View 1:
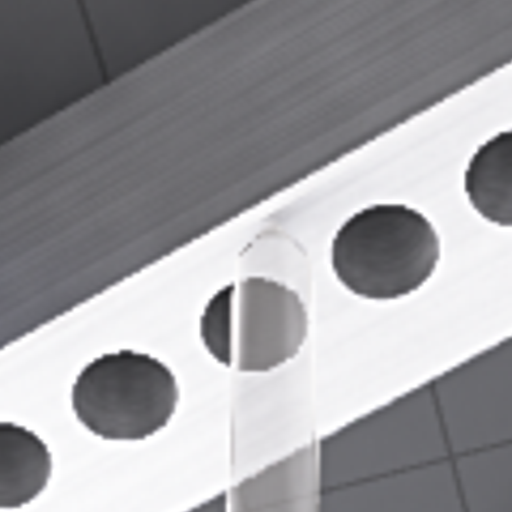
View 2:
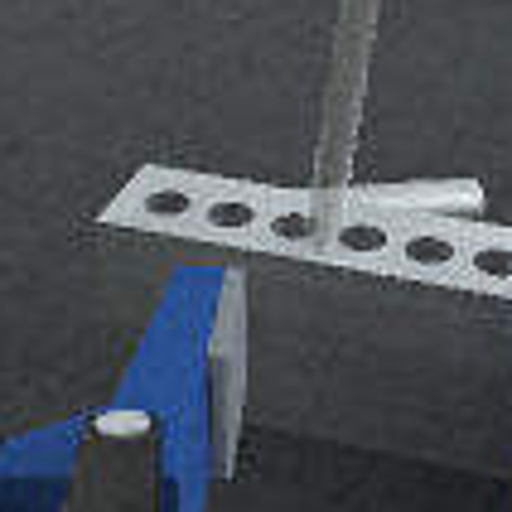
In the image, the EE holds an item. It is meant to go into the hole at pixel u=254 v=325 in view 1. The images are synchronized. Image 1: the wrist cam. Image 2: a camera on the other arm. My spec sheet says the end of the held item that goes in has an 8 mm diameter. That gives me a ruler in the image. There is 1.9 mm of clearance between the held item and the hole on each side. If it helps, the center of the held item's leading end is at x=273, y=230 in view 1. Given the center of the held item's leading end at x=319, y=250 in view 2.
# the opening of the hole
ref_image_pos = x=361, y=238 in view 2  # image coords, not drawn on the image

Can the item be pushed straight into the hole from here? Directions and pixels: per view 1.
No. Swing the item's rear end 5° right and 4° towards the camera, pivoting on its leading end. Shift the item 4 mm left and 11 mm away from the camera. Then slide it straight in.
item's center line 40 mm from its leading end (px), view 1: x=273, y=478
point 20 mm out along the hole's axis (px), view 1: x=268, y=431
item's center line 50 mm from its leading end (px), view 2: x=350, y=56
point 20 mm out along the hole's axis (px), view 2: x=365, y=164
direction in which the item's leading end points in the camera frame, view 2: [-0.14, 0.85, 0.51]
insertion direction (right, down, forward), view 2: [-0.03, 0.86, 0.51]
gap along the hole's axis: 0 mm
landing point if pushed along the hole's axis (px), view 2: x=319, y=251
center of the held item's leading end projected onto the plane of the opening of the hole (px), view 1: x=272, y=228
